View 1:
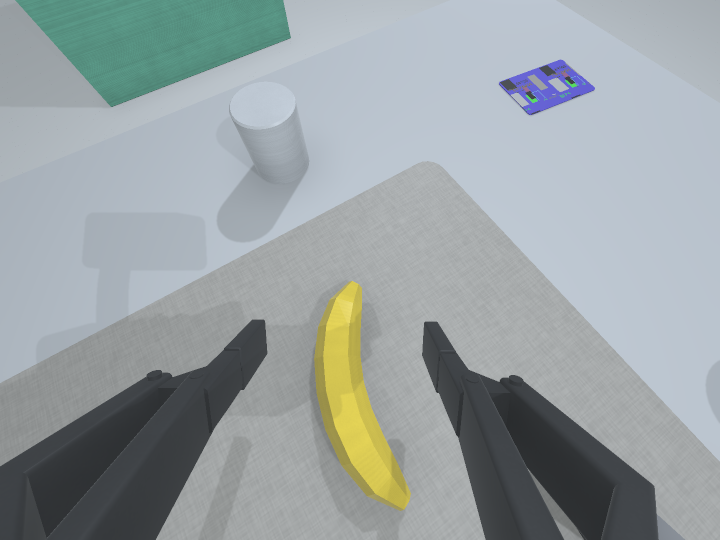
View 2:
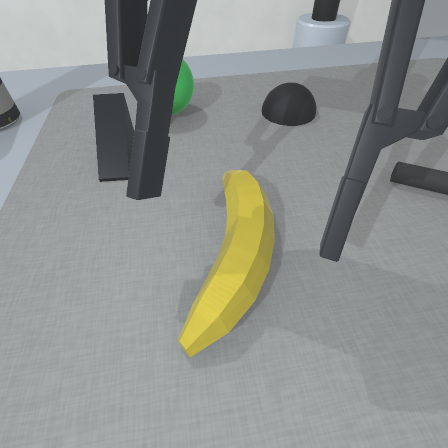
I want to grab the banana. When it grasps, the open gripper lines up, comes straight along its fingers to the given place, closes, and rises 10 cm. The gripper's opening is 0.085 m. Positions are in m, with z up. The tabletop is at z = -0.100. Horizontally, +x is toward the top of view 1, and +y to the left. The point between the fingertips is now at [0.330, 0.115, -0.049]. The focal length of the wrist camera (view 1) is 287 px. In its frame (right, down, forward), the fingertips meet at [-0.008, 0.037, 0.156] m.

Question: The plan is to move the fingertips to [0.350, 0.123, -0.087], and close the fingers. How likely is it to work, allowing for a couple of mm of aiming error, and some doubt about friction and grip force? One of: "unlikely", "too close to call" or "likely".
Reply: likely

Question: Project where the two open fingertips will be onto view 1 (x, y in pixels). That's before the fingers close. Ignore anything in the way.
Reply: [275, 317] and [398, 318]

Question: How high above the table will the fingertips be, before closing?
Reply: 0.013 m

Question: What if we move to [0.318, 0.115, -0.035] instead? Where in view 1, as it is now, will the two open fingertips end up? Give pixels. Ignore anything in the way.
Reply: [254, 357] and [430, 359]

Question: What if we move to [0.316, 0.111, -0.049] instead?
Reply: [272, 364] and [434, 366]

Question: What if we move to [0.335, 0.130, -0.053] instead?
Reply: [243, 328] and [393, 330]

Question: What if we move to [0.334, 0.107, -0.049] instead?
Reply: [282, 329] and [437, 331]

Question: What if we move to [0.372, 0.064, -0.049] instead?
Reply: [360, 265] and [503, 267]

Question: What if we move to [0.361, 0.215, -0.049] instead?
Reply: [103, 285] and [247, 286]
